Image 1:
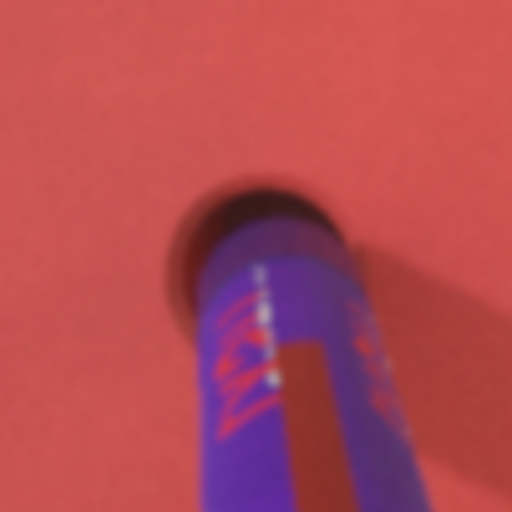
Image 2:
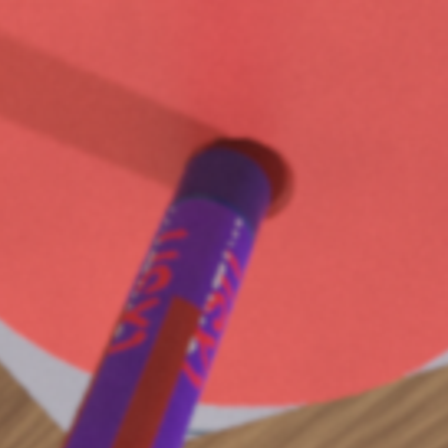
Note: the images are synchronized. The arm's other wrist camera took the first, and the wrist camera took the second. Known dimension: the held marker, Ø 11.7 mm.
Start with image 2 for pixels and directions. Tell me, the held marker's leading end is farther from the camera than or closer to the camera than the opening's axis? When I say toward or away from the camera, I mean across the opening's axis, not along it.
Closer

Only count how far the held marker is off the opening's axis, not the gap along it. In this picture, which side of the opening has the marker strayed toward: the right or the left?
It has strayed toward the left.

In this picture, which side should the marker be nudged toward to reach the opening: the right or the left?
It should be nudged toward the right.

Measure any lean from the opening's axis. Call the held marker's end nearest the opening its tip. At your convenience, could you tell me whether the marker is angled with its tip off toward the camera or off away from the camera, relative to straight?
Away

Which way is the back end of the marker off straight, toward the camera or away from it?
Toward the camera, by 5°.

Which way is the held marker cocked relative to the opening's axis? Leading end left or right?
Right

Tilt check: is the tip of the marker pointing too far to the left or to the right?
right
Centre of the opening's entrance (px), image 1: (265, 275)
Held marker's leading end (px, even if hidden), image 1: (280, 297)
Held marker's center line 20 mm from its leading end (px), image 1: (294, 384)
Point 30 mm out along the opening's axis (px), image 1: (224, 352)
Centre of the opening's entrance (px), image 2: (239, 181)
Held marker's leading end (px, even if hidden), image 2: (227, 185)
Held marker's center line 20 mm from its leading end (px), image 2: (190, 277)
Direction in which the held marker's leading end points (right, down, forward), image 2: [0.20, -0.71, 0.67]
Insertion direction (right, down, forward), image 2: [0.08, -0.79, 0.60]
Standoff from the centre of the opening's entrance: 2.2 mm
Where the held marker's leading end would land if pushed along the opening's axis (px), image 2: (229, 173)
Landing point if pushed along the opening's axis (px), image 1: (282, 292)

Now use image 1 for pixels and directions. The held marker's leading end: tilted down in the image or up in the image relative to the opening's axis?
Up
